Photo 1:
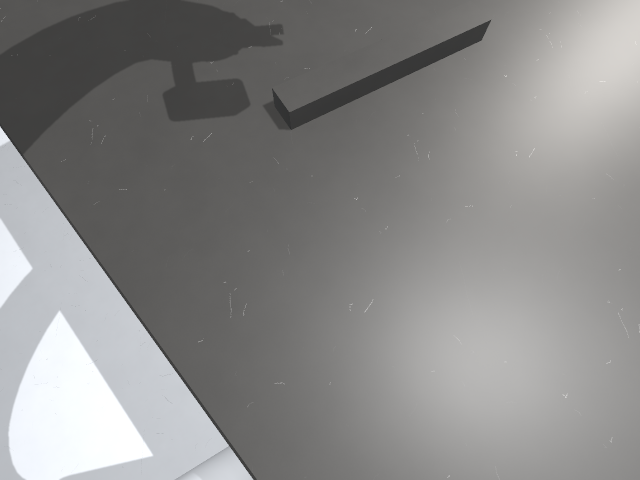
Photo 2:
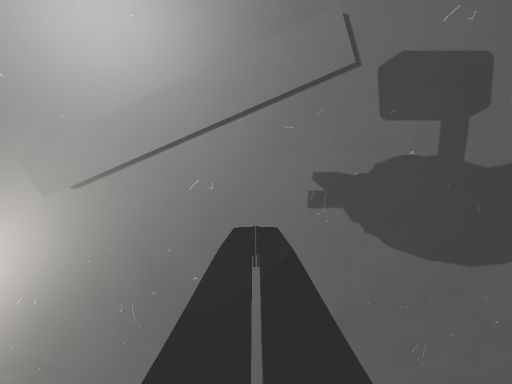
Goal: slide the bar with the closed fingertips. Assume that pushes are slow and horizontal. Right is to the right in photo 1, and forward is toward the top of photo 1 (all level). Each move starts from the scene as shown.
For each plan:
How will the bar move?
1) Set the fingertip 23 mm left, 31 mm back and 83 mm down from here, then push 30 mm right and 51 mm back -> It slides, and turns counterclockwise by about 25° (seen from above).
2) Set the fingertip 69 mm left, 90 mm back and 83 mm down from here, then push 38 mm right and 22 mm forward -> It slides along with almost no turn.
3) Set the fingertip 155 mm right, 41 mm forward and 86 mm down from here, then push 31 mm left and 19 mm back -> It slides along with almost no turn.
